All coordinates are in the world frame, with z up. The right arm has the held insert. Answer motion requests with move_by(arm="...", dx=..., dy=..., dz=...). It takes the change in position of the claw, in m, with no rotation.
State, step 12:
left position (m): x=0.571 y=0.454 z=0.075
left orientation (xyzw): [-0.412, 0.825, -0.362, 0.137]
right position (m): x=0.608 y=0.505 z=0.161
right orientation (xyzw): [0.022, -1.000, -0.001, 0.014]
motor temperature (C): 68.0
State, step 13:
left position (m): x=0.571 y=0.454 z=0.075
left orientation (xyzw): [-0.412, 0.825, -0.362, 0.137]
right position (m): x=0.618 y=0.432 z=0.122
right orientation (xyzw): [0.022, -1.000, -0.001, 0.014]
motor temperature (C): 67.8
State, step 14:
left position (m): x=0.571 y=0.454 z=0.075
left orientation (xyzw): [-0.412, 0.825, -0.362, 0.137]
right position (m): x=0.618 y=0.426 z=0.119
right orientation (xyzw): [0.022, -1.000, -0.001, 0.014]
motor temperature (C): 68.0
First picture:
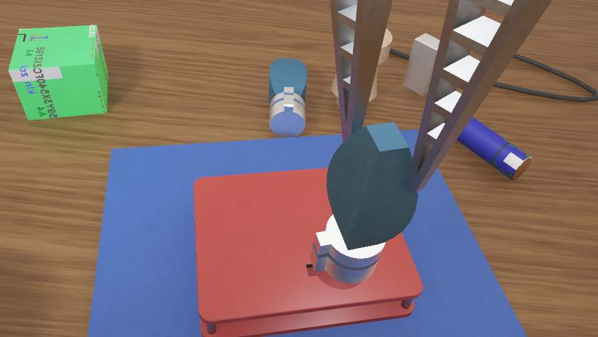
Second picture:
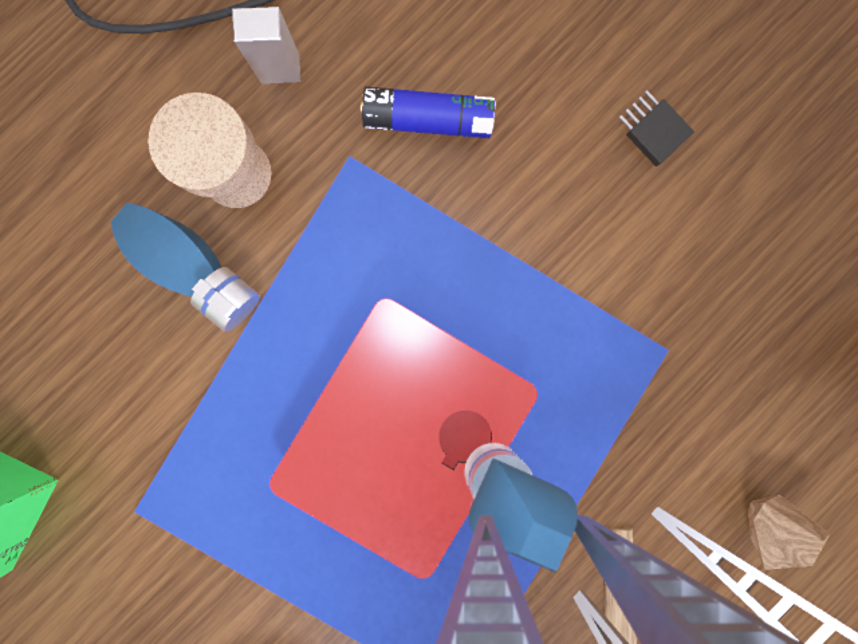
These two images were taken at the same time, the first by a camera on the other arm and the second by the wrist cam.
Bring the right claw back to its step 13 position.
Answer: move_by(arm="right", dx=0.000, dy=0.006, dz=0.003)
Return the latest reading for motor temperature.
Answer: 68.0 C
